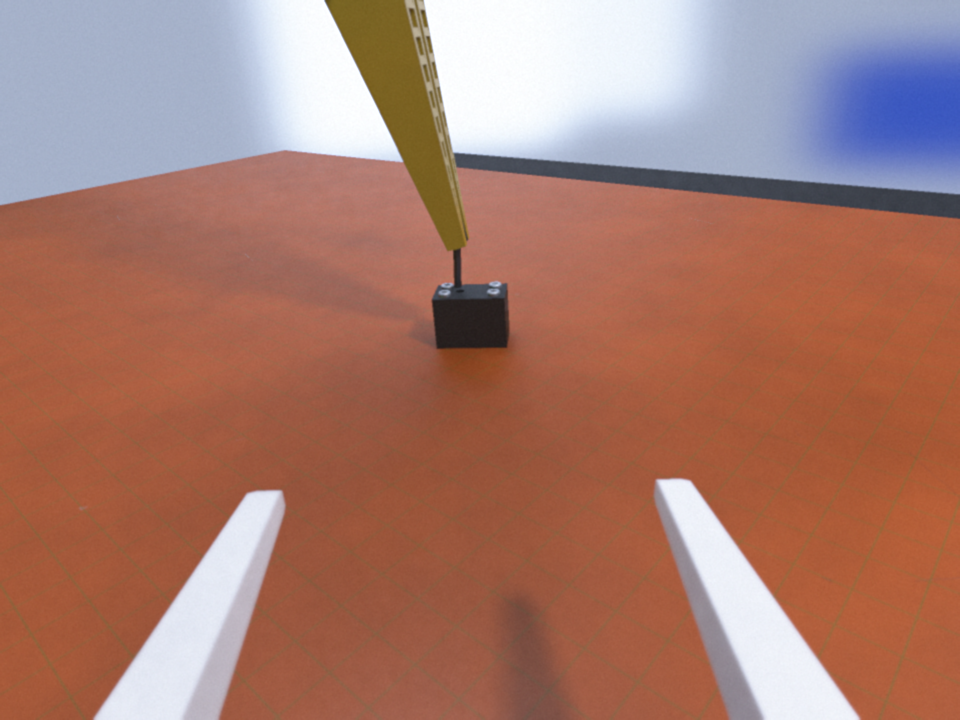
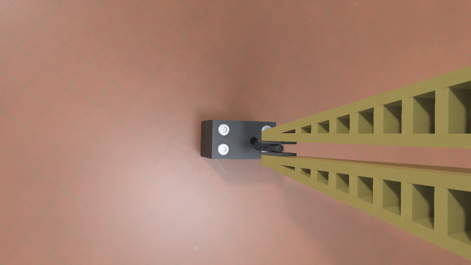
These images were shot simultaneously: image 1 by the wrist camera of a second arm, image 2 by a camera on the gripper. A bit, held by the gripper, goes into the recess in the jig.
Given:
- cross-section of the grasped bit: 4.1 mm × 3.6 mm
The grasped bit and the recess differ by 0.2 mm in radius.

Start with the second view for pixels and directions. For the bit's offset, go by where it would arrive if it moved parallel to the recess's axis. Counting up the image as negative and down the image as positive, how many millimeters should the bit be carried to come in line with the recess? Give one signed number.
-3 mm
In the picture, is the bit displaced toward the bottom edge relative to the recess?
Yes
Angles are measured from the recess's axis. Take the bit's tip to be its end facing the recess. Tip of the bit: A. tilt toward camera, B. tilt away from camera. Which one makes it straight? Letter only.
A
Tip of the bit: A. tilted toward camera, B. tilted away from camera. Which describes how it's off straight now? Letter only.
B
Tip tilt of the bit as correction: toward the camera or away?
As correction, the tip should be tilted 3° toward the camera.
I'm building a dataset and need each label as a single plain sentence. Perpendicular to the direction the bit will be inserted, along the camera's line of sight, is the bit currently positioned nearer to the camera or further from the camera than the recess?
It is positioned further from the camera.
